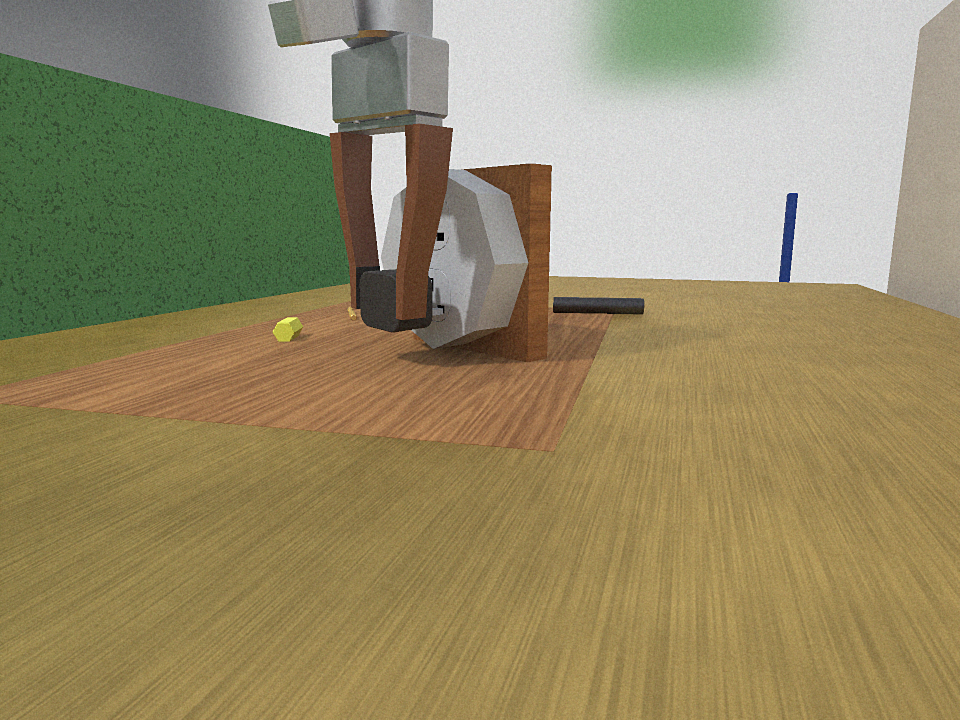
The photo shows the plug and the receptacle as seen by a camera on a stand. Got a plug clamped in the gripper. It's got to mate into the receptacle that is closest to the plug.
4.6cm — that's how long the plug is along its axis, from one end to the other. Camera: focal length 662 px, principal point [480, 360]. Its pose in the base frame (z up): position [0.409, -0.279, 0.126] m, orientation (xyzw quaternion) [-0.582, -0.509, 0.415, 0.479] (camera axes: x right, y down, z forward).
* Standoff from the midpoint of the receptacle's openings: 4.8 mm
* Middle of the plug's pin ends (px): [430, 295]
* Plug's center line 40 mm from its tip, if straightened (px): [384, 299]

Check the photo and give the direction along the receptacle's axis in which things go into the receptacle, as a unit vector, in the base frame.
[-0.58, 0.82, 0.00]
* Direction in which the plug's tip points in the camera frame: [0.72, -0.15, 0.67]

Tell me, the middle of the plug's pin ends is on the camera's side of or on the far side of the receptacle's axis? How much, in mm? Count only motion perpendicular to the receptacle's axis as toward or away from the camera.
Camera's side, 5.6 mm
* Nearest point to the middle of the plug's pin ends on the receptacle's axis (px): [425, 295]

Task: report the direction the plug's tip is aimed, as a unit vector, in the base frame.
[-0.59, 0.81, 0.02]
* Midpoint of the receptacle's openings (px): [431, 294]

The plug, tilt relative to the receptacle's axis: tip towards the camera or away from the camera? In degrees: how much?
Away, 0.6°
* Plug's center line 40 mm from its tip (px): [385, 300]
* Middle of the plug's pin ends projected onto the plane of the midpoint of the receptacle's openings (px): [435, 295]
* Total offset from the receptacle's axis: 5.7 mm
